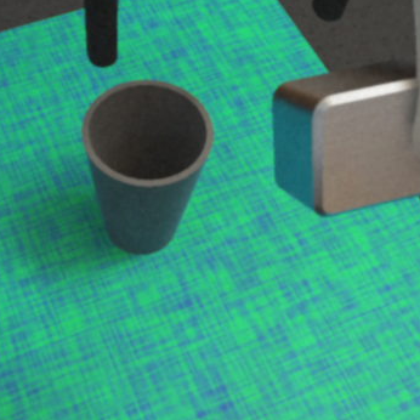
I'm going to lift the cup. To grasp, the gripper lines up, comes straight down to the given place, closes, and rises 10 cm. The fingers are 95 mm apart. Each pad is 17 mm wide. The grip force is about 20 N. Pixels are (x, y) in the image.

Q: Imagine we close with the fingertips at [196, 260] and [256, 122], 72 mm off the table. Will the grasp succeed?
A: No.
